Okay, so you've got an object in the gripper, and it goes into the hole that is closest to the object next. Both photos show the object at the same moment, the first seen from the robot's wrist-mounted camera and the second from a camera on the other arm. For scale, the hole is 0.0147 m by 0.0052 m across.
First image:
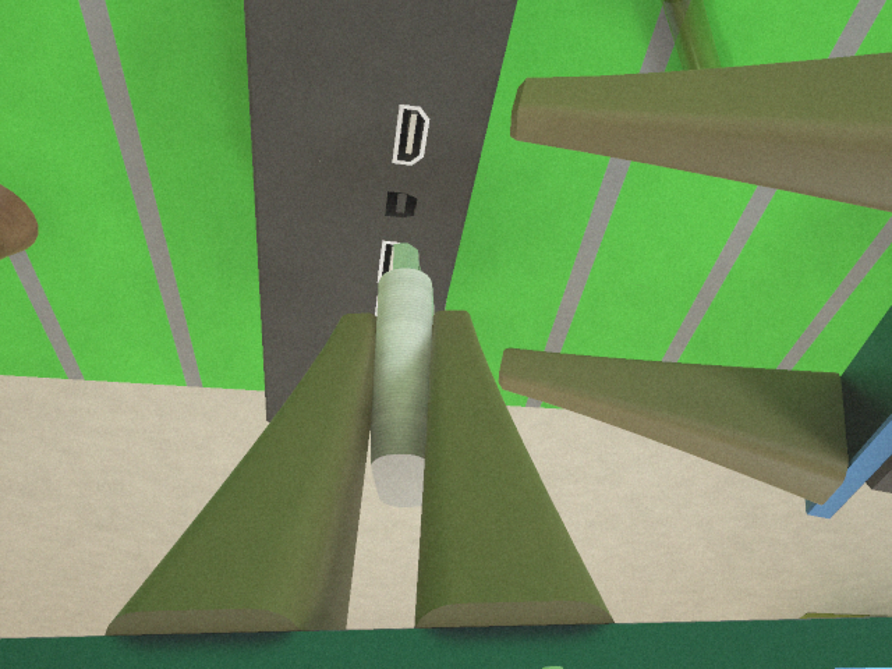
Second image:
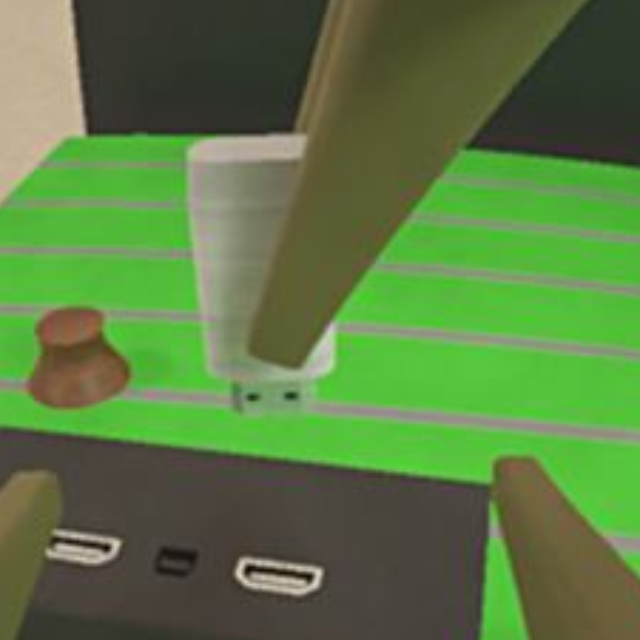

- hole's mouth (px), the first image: [411, 136]
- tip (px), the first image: [408, 266]
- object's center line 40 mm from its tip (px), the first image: [404, 445]
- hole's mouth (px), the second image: [277, 576]
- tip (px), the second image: [274, 408]
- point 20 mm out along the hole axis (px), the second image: [274, 503]
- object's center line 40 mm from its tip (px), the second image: [258, 190]
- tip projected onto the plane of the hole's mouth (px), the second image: [280, 579]
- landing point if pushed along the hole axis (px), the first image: [414, 134]
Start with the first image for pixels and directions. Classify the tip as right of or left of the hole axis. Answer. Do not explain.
right
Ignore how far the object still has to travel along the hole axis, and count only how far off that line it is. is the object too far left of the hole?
no
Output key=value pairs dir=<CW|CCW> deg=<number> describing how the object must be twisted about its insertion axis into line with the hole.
dir=CW deg=11.0
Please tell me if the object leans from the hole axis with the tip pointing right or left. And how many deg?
left, 0.9°
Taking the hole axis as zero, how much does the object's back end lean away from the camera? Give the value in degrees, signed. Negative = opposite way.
+1.6
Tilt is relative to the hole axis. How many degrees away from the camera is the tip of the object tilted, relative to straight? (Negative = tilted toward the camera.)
-1.6°
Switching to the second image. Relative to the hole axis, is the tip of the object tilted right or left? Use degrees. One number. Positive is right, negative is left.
+1.8
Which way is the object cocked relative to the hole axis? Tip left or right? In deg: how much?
right, 1.8°
